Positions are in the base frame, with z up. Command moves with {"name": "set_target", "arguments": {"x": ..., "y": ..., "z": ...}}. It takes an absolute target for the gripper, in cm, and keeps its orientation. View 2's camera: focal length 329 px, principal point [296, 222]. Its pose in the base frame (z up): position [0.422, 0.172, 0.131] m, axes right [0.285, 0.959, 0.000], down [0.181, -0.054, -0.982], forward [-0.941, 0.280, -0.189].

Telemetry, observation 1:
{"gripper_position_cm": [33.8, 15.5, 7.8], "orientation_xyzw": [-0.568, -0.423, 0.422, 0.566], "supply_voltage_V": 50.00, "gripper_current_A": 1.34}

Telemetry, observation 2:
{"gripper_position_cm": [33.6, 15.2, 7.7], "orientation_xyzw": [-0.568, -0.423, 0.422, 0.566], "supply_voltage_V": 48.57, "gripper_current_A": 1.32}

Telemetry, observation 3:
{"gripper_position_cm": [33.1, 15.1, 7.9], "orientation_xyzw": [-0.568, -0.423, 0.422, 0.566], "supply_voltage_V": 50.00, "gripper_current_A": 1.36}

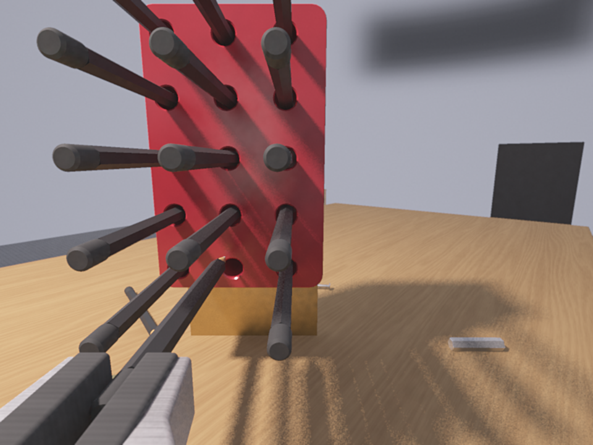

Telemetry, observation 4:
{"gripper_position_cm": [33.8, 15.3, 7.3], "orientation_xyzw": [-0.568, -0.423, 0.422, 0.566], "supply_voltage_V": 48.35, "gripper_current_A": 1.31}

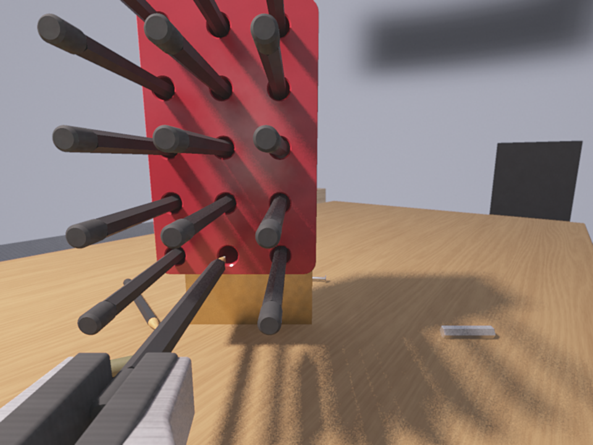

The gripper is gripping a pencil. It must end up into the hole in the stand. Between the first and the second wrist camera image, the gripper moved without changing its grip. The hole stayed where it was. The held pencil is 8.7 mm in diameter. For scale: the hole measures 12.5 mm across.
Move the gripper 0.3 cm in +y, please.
{"name": "set_target", "arguments": {"x": 33.8, "y": 15.6, "z": 7.3}}
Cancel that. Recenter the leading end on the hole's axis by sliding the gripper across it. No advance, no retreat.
{"name": "set_target", "arguments": {"x": 33.8, "y": 15.3, "z": 7.1}}
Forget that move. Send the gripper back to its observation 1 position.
{"name": "set_target", "arguments": {"x": 33.8, "y": 15.5, "z": 7.8}}
